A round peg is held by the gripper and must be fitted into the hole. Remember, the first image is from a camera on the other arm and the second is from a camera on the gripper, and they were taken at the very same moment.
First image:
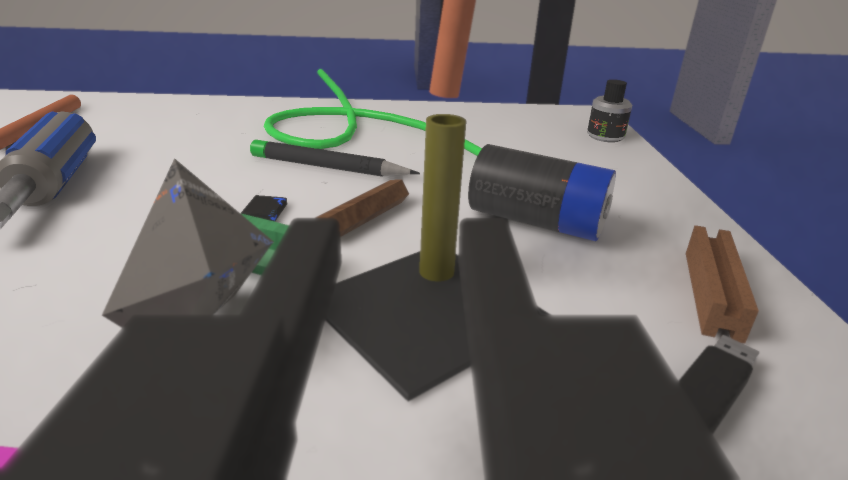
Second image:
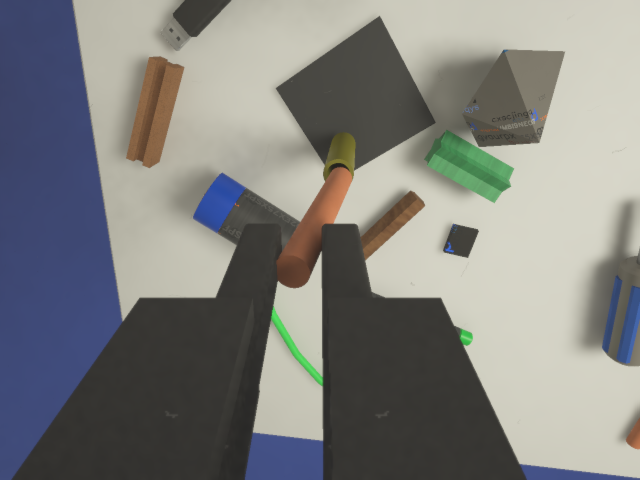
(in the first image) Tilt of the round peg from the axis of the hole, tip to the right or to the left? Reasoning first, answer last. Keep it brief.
Tip at x=444, y=93
20 mm back along its center line: x=454, y=32
If it were straight, that would be at x=447, y=31
The difference has a component of 6.8 px to the right
At about 3.12 px/mm, that's 6.8 / 3.12 = 2.2 mm
Its rear end leans asin(2.2 / 20) = 6° that way, so its tip points to the left
=> Left
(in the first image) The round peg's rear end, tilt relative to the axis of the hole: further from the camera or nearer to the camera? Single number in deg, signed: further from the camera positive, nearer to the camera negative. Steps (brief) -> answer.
If it were straight, the round peg would be seen about 75° from end-on
It's seen about 76° from end-on
Its rear end leans 76 - 75 = 1° further from the camera, so its tip points nearer to the camera
=> +1
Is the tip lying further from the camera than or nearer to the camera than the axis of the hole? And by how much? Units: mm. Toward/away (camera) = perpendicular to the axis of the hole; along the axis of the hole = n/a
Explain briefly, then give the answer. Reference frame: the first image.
The first image: tip at x=444, y=93, hole at x=446, y=120
The second image: tip at x=340, y=178, hole at x=338, y=174
Let g be the gap along the axis, d the offset away from the first image's camera, and s the offset to the right in the first image
s ≈ -1.3 mm
In the first image it looks 8.6 mm out along the axis: 0.95 g + 0.31 d = 8.6
In the second image it looks 1.6 mm out along the axis: 0.28 g + 0.96 d - 0.01 s = 1.6
Solving: g = 9.4 mm, d = -1.1 mm
=> Nearer, 1.1 mm
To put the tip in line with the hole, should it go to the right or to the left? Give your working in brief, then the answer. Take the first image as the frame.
Tip at x=444, y=93, hole at x=446, y=120
Gap along the axis ≈ 9.4 mm
Pushed straight in, it lands at x=442, y=120
Its miss has a component of 3.7 px to the left
Scale that way ≈ 2.88 px/mm
Offset = 3.7 / 2.88 = 1.3 mm
=> Right
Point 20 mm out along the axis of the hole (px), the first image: x=449, y=61
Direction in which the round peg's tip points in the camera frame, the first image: [-0.15, 0.87, 0.47]
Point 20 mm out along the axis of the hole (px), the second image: x=336, y=187
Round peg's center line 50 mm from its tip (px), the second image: x=317, y=223
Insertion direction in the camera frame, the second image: [0.09, -0.42, 0.91]
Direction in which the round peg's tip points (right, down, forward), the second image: [0.20, -0.42, 0.88]
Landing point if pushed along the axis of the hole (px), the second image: x=341, y=172
